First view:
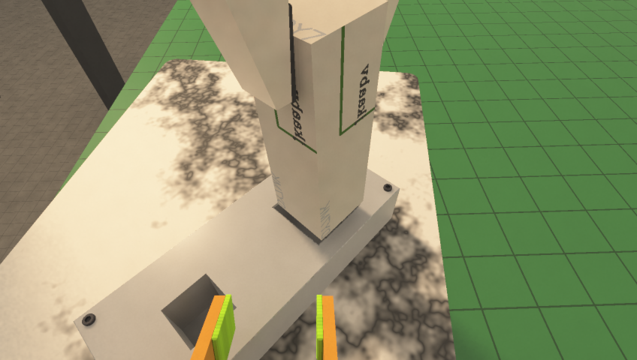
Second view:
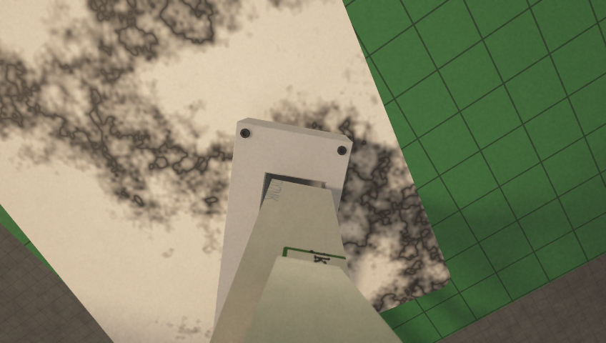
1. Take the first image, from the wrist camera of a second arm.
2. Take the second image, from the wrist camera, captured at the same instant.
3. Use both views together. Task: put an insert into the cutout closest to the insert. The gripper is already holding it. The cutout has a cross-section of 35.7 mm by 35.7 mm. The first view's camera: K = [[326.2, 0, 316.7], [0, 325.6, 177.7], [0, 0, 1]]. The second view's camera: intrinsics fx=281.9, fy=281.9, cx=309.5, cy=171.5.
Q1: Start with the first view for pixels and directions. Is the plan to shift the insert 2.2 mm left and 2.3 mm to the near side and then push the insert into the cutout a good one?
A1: Not yet. That move goes the wrong way. Shift the insert 2.2 mm left and 2.3 mm to the far side. Then slide it straight in.
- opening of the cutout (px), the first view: (316,205)
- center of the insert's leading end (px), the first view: (320,202)
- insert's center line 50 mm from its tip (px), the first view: (317,138)
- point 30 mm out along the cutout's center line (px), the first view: (316,171)
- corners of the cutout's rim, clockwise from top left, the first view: (273,207), (315,173), (359,204), (318,243)
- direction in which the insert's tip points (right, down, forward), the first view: [0.04, 0.63, 0.78]
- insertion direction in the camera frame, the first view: [0.01, 0.65, 0.76]
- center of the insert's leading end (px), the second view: (296,211)
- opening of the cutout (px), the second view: (291,206)
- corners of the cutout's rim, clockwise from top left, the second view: (266,173), (325,183), (314,237), (257,228)
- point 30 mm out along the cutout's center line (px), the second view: (288,228)
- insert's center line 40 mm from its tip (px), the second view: (292,249)
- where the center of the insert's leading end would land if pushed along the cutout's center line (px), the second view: (296,207)
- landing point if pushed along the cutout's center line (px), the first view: (320,208)
